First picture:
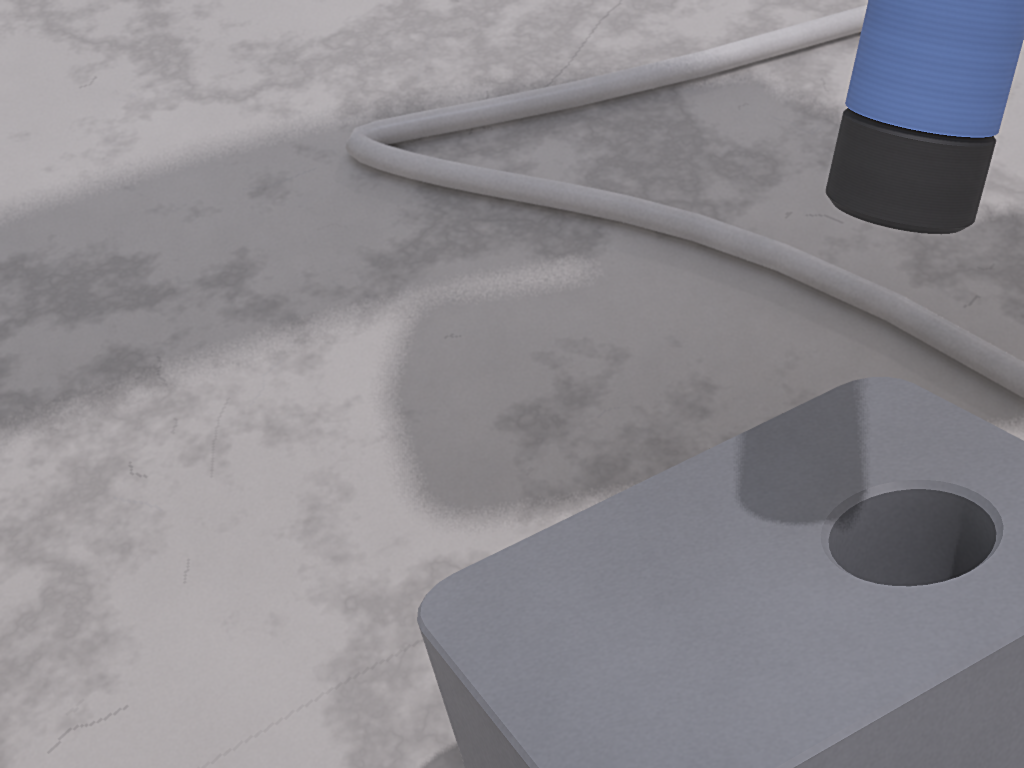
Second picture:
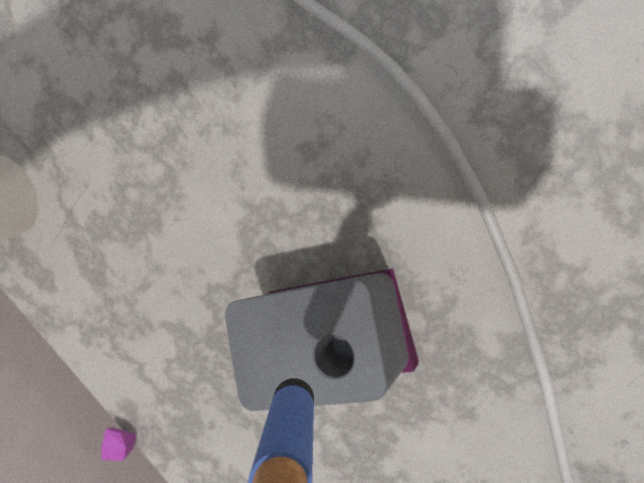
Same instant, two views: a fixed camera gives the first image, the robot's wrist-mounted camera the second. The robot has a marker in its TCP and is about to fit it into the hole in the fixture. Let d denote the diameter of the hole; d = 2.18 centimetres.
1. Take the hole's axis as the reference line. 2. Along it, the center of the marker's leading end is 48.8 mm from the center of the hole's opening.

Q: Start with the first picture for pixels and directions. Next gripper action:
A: Swing the marker's tail end 19° to the left and 10° toward the viewer, pivoting on its leading end. Move the marker 2.6 mm to the left and 5.6 mm away from the viewer. Then push it straight in.
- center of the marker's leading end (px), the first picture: [897, 213]
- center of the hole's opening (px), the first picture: [910, 530]
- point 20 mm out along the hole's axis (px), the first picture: [895, 403]
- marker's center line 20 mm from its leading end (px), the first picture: [941, 37]
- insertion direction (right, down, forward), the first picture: [0.22, 0.85, 0.47]
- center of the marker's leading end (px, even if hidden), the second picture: [293, 397]
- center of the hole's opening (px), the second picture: [333, 356]
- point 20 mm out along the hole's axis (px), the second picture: [319, 366]
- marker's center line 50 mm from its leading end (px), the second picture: [285, 449]
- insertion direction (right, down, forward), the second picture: [0.36, 0.01, 0.93]
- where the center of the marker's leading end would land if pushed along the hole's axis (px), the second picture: [333, 368]
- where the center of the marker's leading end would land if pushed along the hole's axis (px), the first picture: [934, 554]
